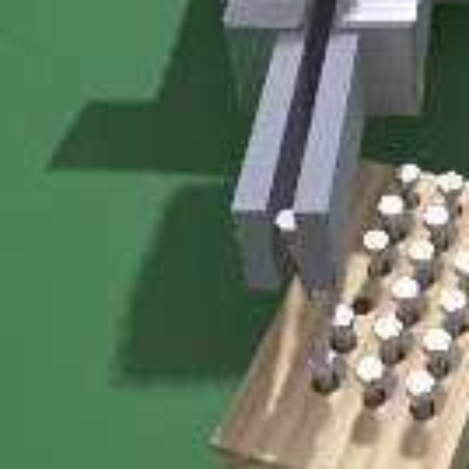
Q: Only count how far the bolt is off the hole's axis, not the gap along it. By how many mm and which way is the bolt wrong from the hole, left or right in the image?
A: 9.1 mm left
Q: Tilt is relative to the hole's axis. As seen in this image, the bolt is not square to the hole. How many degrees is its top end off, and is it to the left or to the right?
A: 3.4 degrees, to the left
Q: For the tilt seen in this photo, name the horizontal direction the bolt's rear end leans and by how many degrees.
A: Left, 3.4°
